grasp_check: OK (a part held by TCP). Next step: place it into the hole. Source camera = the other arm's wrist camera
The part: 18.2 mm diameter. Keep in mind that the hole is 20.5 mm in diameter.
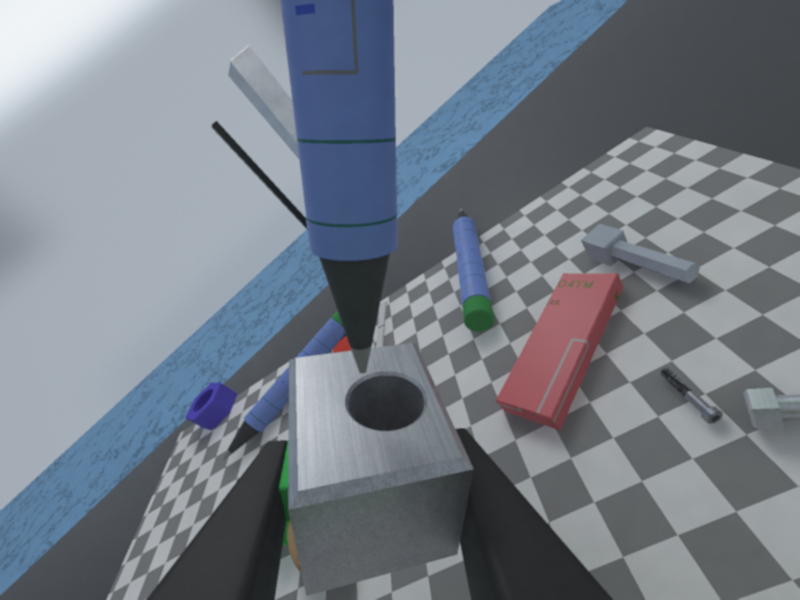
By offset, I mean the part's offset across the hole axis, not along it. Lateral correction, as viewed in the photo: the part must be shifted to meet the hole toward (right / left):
Right

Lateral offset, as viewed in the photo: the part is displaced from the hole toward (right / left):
Left

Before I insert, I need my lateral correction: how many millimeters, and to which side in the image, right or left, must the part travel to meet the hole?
6.0 mm, right

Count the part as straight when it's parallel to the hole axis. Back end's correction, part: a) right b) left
a

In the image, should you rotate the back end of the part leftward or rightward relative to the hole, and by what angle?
Rightward, 1.8°

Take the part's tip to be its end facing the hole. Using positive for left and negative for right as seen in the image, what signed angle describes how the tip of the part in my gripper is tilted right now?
-1.8°

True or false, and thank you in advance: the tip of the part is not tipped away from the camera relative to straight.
True

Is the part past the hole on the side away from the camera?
No
